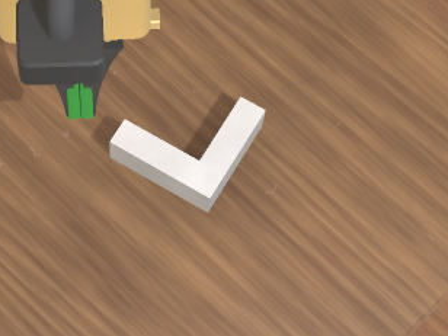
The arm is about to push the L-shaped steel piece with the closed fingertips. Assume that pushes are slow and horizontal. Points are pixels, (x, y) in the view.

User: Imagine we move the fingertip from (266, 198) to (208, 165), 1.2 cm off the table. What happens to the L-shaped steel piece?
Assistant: It slides along with almost no turn.
